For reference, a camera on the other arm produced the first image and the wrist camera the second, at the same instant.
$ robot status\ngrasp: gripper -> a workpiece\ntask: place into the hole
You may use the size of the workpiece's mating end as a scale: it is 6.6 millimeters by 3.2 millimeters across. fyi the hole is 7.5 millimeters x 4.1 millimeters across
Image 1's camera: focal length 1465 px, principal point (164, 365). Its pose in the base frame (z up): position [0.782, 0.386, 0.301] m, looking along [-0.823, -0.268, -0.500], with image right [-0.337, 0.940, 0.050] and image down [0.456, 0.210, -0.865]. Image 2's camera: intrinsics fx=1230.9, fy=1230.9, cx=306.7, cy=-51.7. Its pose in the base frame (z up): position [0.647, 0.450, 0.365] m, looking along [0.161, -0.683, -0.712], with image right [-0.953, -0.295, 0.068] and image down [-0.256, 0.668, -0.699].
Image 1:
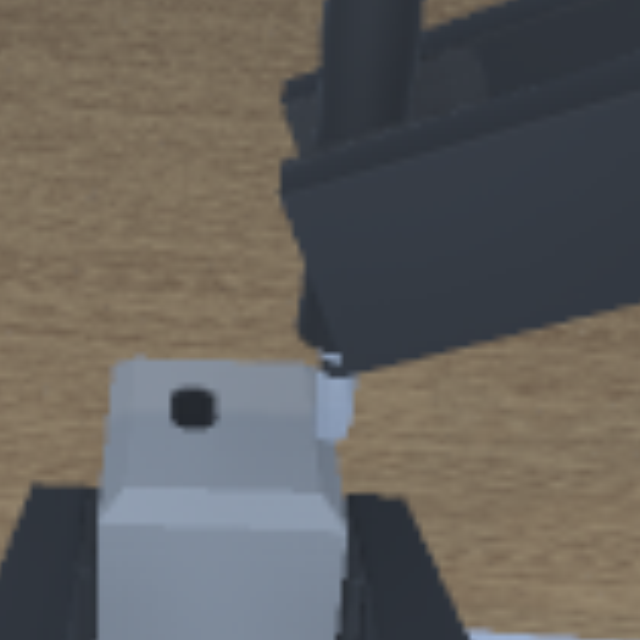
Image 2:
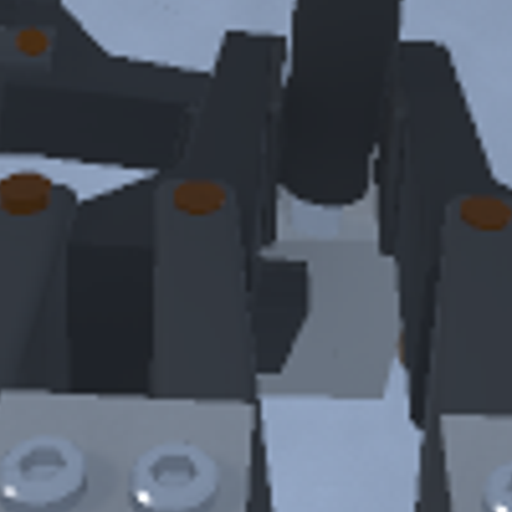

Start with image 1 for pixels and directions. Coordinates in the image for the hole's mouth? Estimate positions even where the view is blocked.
(193, 407)

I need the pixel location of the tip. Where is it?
(332, 424)

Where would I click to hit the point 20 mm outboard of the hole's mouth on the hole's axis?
(202, 221)

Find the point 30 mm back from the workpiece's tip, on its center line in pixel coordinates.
(362, 128)

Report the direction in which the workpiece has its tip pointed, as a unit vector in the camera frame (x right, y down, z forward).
[-0.03, 0.87, 0.49]

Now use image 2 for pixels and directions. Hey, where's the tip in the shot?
(314, 225)

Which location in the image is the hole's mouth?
(329, 143)

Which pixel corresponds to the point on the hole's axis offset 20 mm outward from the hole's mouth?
(342, 48)

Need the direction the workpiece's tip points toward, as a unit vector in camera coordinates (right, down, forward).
[-0.08, 0.71, 0.70]

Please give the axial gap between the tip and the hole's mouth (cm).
0.02 cm

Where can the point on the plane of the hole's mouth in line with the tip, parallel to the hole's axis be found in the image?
(314, 226)

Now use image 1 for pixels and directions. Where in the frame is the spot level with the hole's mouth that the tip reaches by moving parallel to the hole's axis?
(332, 426)

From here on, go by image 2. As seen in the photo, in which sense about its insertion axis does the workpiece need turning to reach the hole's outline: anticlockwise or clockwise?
anticlockwise

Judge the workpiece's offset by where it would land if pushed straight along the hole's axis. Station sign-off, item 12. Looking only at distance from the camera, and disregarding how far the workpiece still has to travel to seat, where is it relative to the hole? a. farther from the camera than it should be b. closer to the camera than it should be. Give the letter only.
b

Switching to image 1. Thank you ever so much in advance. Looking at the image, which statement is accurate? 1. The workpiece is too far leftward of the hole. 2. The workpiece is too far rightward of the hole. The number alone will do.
2
